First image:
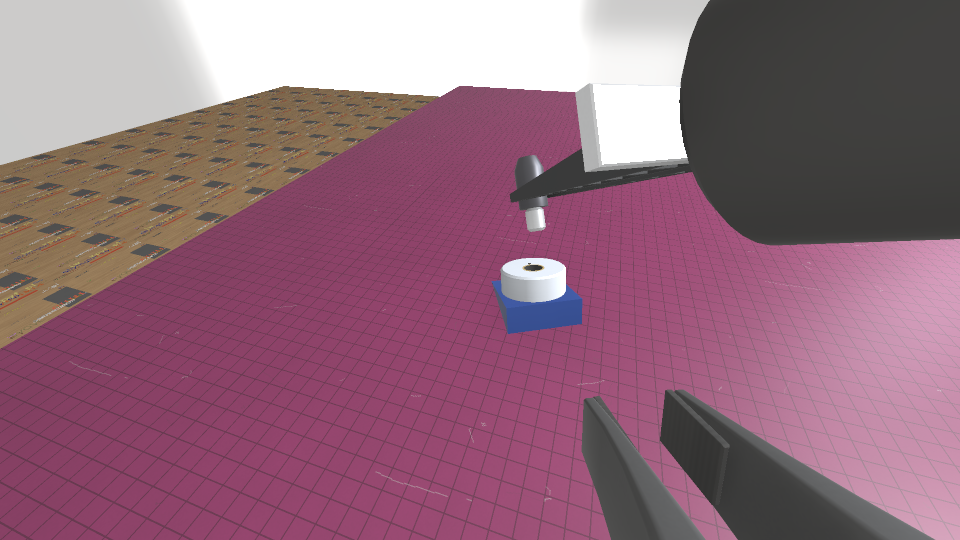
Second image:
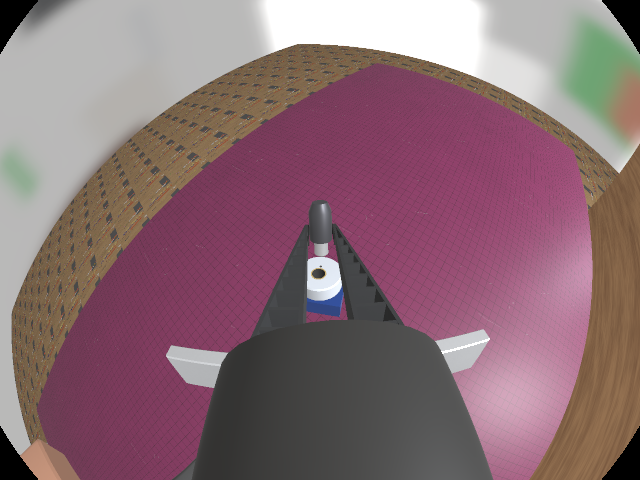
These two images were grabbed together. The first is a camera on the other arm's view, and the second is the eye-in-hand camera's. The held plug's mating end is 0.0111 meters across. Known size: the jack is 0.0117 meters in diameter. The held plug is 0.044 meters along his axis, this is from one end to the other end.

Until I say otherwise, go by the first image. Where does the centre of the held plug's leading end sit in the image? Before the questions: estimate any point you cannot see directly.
[536, 230]

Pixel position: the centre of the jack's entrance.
[533, 267]

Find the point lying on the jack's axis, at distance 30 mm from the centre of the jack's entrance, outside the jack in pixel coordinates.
[532, 220]

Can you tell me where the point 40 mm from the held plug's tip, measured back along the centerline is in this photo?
[527, 164]

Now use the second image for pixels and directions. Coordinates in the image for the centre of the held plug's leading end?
[321, 254]

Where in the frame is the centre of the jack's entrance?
[318, 273]

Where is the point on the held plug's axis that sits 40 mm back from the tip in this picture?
[319, 207]

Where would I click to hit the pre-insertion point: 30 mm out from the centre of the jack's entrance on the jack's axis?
[316, 248]

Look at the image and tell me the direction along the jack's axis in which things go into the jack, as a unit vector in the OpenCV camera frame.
[0.04, 0.76, 0.65]

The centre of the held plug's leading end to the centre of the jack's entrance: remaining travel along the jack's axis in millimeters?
23 mm

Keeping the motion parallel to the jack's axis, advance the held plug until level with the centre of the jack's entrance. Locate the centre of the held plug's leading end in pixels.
[322, 272]

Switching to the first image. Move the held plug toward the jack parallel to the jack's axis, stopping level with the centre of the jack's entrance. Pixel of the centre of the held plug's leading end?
[537, 266]

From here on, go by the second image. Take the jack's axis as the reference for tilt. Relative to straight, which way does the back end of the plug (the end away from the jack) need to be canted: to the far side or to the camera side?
Camera side

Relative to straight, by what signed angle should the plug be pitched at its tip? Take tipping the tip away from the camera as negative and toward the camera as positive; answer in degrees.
-15°

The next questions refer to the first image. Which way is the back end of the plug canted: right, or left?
It's canted left.

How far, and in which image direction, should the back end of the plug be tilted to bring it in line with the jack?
7° to the right
